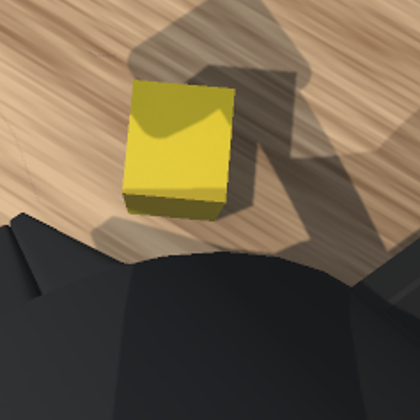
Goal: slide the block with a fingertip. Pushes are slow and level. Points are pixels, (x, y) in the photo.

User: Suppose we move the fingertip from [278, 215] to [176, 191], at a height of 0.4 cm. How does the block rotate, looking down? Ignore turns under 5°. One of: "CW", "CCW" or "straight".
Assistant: CW
